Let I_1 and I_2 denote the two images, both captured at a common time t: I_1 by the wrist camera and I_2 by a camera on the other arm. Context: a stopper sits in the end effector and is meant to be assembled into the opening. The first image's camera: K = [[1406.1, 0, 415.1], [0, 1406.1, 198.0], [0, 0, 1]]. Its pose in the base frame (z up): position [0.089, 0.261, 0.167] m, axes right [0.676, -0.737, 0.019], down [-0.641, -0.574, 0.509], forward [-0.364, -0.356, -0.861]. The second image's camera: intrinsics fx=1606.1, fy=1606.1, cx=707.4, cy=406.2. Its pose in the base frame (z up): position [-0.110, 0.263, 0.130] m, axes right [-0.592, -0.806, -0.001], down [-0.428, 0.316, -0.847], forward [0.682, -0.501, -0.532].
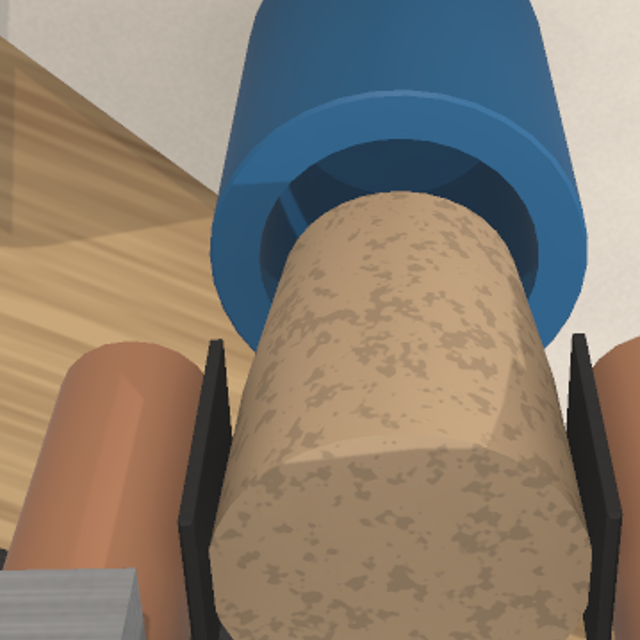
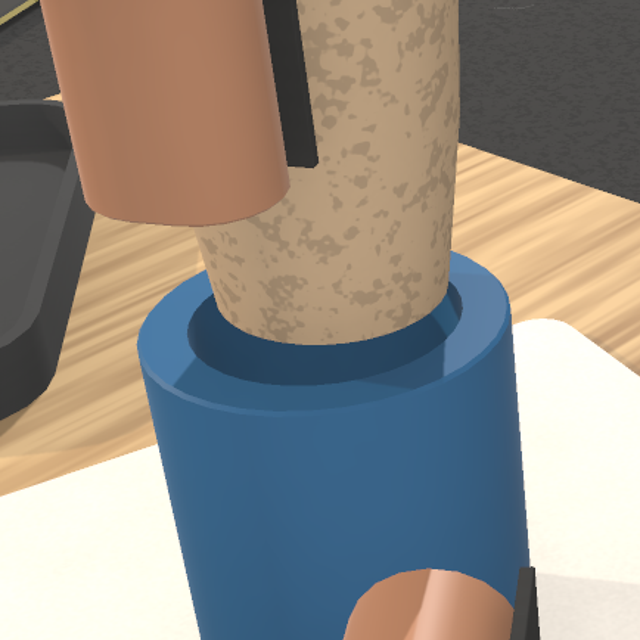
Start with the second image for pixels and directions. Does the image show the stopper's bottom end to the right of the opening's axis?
Yes
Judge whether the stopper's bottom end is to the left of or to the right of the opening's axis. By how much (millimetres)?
Right, 1.1 mm
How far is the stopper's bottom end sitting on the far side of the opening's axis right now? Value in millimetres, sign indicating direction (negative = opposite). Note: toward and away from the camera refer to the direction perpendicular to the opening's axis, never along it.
-0.5
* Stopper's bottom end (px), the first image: [400, 291]
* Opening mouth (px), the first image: [399, 261]
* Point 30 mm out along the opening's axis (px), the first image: [402, 461]
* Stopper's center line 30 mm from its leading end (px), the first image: [400, 510]
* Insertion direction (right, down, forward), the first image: [-0.02, -0.51, 0.86]
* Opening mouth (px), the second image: [326, 315]
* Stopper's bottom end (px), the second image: [333, 286]
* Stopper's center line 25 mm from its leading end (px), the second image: [306, 54]
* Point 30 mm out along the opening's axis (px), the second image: [286, 36]
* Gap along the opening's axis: 3.5 mm
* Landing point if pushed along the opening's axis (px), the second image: [337, 316]
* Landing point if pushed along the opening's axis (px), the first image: [399, 272]
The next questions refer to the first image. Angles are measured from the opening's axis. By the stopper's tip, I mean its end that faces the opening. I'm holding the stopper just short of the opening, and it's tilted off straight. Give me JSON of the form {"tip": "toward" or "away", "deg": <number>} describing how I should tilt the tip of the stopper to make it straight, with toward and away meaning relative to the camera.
{"tip": "away", "deg": 1.7}
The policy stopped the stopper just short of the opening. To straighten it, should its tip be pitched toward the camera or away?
Its tip should be pitched away from the camera.
